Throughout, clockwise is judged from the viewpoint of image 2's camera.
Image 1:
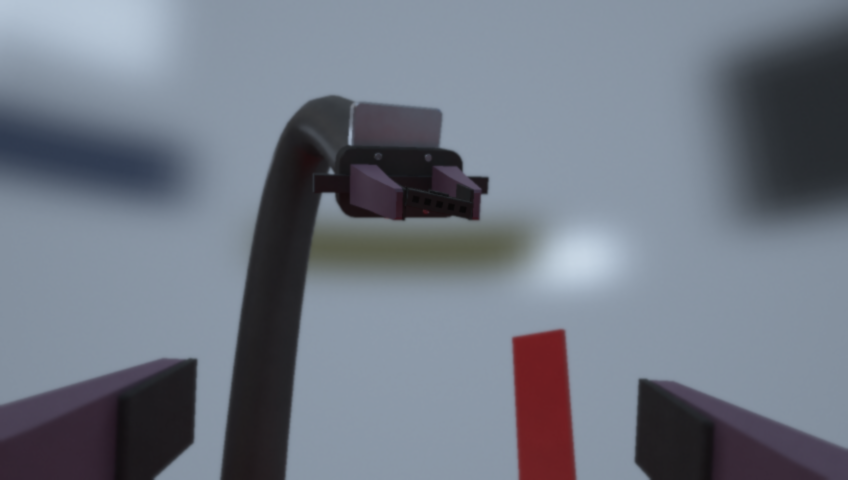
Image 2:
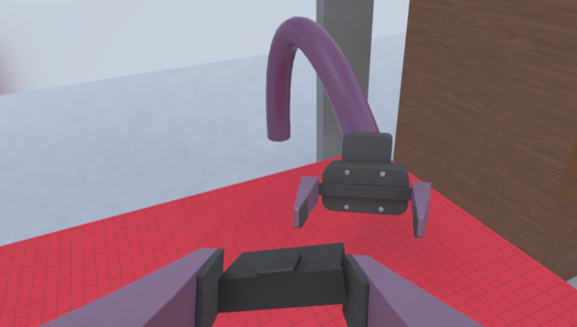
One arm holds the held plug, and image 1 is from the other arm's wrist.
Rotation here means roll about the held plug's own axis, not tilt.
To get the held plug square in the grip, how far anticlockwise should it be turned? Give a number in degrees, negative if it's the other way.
-11.3
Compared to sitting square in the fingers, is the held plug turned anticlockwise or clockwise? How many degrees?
11.3 degrees anticlockwise
